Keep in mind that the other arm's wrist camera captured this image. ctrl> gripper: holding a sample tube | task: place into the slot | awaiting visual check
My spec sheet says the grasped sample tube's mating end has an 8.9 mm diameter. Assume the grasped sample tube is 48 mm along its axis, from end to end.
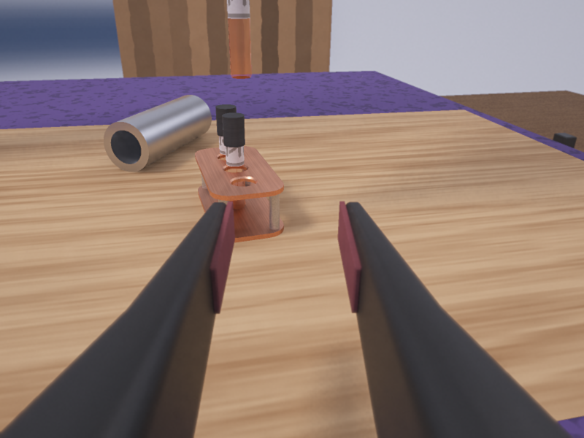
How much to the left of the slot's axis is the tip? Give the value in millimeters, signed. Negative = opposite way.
-0.6
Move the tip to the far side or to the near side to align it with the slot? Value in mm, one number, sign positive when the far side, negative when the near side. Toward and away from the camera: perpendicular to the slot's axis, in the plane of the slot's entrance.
-0.5
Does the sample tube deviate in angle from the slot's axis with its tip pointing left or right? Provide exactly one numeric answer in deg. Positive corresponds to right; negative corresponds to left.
0
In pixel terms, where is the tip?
[241, 77]
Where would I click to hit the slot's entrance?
[243, 181]
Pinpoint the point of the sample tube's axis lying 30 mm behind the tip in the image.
[238, 0]
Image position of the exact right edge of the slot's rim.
[256, 181]
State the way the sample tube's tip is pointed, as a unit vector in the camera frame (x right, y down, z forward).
[-0.01, 0.90, 0.43]
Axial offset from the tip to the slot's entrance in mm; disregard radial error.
47.7 mm
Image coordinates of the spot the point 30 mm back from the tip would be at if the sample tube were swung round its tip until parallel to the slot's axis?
[238, 0]
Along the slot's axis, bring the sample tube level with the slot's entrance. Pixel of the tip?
[244, 180]
